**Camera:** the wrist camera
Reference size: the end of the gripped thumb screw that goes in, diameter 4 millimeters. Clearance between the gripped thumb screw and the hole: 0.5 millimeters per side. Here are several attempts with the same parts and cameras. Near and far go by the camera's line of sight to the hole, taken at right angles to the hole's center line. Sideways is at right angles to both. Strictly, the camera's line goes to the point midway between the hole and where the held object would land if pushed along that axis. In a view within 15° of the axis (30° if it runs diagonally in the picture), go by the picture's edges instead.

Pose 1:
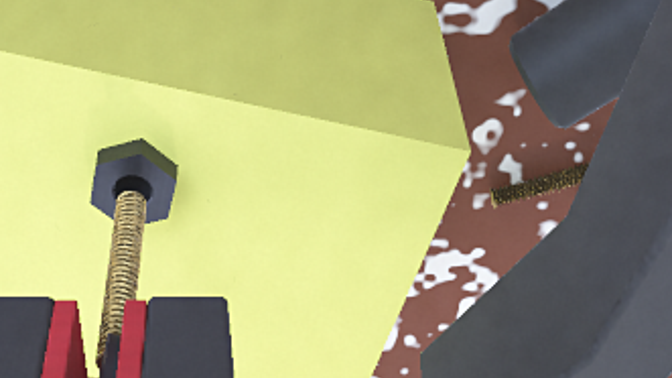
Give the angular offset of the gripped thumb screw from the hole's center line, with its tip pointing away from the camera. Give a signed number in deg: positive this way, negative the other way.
0
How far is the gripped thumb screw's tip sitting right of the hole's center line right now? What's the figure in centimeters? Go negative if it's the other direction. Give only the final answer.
0.00
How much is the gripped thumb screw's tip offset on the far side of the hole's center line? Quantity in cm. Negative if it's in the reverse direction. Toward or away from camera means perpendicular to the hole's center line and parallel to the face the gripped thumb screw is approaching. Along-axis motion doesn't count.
0.00
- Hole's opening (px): (132, 192)

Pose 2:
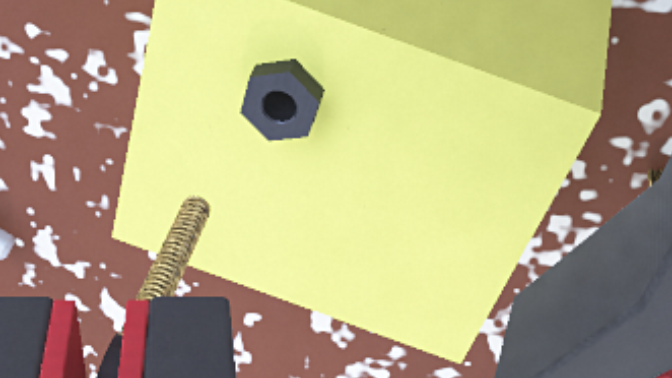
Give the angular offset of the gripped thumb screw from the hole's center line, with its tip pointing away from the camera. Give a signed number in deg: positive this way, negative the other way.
2
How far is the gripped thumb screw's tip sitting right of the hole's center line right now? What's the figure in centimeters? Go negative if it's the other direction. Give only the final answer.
-0.44
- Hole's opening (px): (279, 107)

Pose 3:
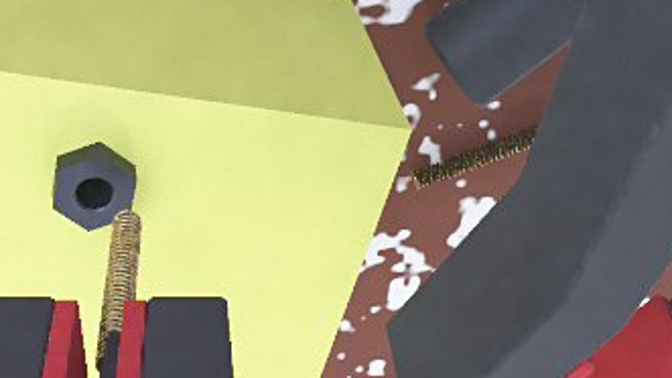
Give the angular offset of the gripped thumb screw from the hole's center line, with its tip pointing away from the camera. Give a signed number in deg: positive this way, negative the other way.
4
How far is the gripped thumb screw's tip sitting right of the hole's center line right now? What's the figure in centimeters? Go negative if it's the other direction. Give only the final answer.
0.40
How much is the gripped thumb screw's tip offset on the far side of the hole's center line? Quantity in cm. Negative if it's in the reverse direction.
0.06
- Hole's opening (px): (94, 194)

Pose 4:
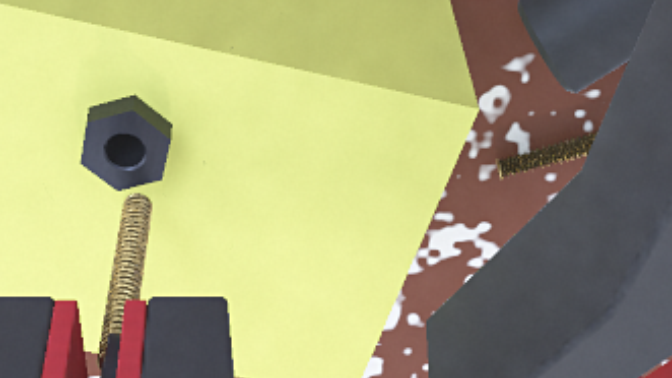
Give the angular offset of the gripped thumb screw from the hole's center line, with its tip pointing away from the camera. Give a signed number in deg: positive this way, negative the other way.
1
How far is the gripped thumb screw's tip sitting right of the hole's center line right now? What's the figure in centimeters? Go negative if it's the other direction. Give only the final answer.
0.25
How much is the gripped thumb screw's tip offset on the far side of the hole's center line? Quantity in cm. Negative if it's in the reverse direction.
0.77
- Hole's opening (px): (125, 152)

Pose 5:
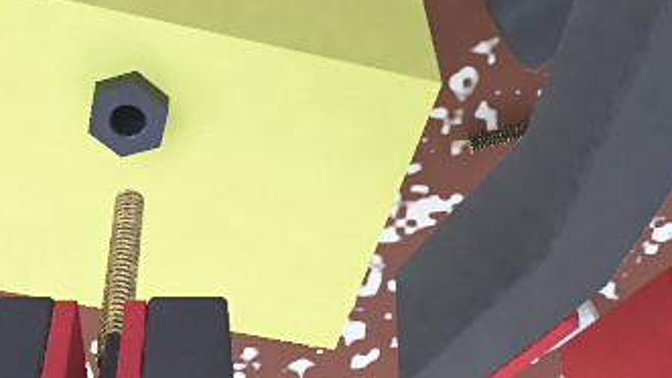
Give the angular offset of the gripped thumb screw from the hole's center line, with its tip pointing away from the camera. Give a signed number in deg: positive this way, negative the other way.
0
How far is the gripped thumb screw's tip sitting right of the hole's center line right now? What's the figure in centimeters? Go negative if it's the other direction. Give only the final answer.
0.16
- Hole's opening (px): (127, 121)

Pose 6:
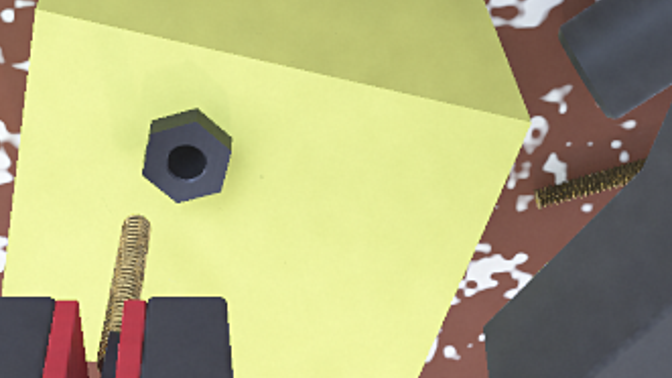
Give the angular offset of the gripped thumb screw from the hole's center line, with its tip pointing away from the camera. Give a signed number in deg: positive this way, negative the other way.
2
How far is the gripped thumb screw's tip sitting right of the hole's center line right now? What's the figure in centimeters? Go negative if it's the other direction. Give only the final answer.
-0.56
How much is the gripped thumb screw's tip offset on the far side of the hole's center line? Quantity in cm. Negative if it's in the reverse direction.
0.93
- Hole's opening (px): (186, 163)

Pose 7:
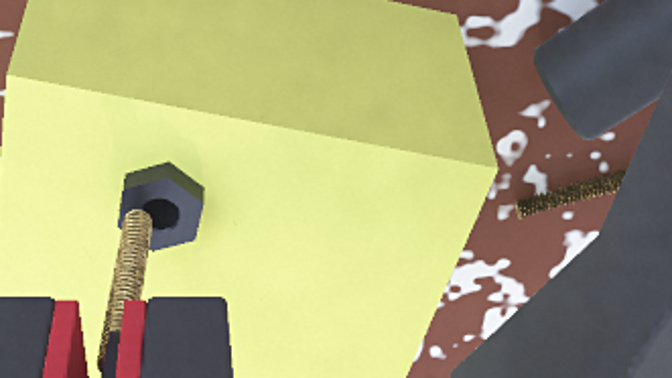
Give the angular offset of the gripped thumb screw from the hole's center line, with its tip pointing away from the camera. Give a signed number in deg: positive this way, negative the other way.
5
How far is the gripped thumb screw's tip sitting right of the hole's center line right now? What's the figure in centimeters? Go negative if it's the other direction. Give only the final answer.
-0.28
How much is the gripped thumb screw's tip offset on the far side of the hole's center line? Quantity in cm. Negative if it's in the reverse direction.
0.11
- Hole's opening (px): (160, 215)

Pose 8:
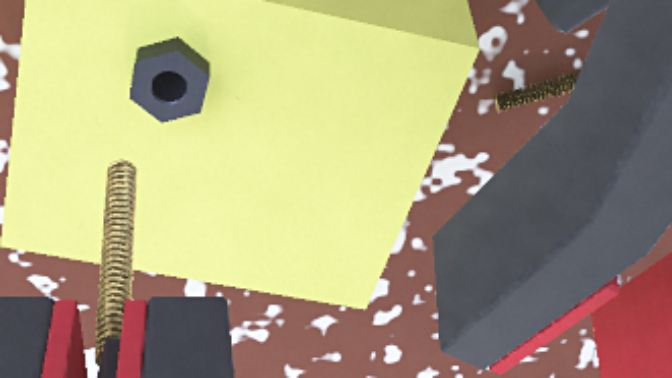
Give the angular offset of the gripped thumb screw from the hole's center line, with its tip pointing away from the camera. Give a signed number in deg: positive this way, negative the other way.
-6
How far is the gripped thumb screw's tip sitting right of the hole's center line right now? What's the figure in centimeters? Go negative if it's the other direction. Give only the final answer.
-0.54
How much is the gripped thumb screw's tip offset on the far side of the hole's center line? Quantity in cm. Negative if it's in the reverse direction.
-0.28
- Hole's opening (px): (169, 87)
